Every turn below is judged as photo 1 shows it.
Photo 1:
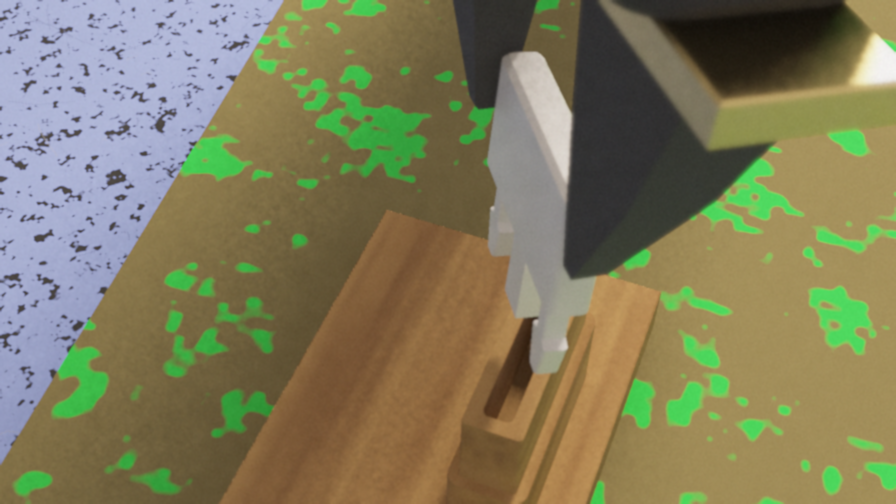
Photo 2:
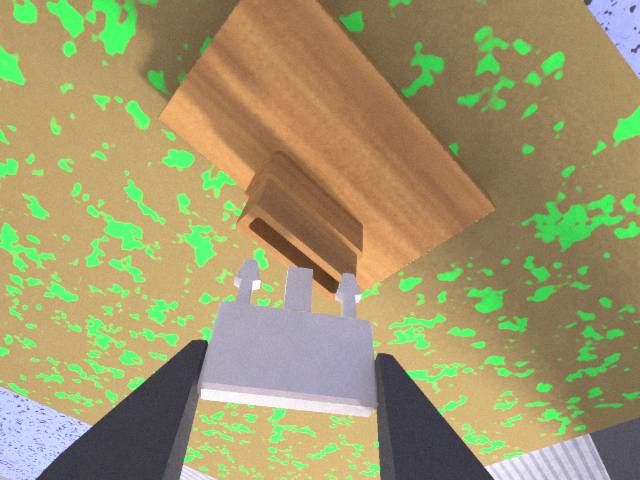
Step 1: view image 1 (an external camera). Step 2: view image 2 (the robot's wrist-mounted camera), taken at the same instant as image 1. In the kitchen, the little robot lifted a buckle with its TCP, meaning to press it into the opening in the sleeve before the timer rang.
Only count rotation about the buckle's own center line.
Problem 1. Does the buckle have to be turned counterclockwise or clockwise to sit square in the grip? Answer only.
counterclockwise
